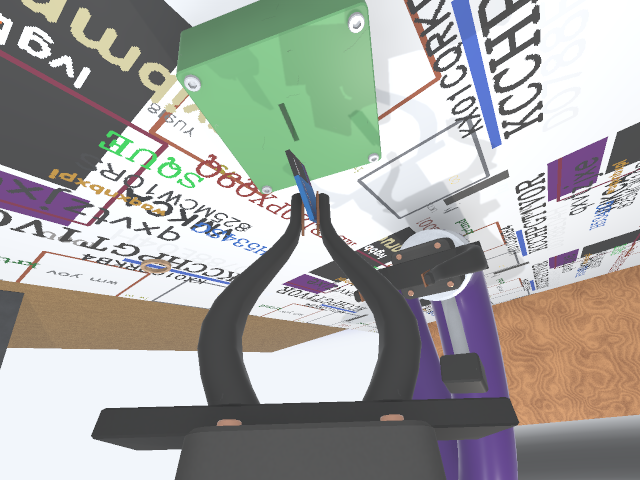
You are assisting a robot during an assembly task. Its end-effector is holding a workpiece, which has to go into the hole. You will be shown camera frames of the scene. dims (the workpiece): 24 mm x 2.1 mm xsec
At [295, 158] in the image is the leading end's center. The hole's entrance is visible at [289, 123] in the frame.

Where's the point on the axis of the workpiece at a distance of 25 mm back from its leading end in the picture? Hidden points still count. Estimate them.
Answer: [313, 208]

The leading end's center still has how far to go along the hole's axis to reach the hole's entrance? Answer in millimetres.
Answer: 30 mm

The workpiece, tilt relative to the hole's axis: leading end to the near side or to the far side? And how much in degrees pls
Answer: near side, 21 degrees

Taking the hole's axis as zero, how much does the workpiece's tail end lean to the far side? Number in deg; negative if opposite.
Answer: +21

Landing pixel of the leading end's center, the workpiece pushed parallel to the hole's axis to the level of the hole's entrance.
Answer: [288, 115]

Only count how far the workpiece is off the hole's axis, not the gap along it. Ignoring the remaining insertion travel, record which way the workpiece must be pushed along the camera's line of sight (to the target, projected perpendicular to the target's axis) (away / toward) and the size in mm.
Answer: Away, 5 mm

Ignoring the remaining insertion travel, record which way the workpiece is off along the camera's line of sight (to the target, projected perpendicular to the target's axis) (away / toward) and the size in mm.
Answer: Toward, 5 mm

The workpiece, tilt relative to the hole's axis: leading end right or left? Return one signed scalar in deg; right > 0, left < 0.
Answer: -10

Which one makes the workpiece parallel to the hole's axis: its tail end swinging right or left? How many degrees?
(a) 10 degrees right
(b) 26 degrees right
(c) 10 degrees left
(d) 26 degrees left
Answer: c

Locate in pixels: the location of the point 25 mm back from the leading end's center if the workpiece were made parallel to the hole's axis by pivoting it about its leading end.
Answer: [302, 202]

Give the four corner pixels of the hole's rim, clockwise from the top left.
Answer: [278, 105], [283, 103], [299, 140], [294, 141]

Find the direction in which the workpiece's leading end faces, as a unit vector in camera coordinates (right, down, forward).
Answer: [-0.33, -0.94, 0.09]

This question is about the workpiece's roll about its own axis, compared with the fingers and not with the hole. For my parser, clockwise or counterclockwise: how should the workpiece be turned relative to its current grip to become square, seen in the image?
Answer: clockwise
